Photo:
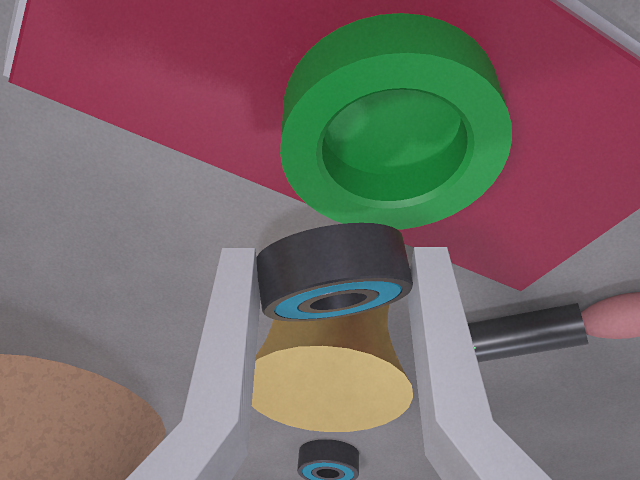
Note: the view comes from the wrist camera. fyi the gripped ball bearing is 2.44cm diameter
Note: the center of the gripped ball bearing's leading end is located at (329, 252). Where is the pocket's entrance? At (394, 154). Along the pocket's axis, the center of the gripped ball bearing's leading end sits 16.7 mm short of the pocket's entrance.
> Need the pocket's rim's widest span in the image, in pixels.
147
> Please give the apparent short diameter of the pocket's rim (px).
110
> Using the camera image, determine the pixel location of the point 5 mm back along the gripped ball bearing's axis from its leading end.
(334, 281)
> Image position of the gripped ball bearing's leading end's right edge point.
(402, 238)
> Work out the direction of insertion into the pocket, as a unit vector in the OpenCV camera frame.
[0.00, -0.76, 0.65]
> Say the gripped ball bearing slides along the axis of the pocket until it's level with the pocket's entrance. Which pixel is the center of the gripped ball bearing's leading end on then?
(328, 181)
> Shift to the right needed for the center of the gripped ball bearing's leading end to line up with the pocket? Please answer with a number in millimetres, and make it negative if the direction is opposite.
11.9
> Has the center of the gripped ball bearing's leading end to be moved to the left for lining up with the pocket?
no
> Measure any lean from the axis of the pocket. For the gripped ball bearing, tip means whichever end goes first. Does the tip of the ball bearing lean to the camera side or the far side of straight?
It leans to the camera side, by 21.6°.
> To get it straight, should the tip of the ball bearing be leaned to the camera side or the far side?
Lean it 21.6° to the far side.
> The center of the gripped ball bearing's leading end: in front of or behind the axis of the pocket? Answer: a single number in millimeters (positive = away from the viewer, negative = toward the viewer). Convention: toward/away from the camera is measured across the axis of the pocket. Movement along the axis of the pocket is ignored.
5.5
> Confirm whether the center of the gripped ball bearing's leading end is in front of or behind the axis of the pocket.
behind
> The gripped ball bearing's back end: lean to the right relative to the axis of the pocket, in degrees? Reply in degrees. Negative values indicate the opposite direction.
7.5
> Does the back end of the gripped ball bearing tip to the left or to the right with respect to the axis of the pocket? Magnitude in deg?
7.5° right
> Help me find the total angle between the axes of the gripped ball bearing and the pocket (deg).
22.8
